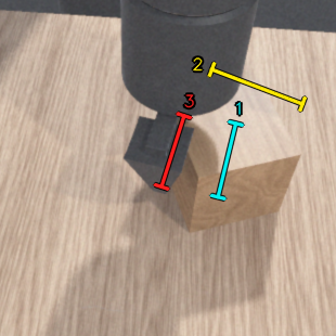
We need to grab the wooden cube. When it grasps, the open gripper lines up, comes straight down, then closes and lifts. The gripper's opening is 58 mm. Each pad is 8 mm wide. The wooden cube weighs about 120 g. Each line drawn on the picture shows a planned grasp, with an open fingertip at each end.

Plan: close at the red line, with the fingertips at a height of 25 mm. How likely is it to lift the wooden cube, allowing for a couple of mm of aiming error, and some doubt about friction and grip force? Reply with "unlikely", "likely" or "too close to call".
unlikely
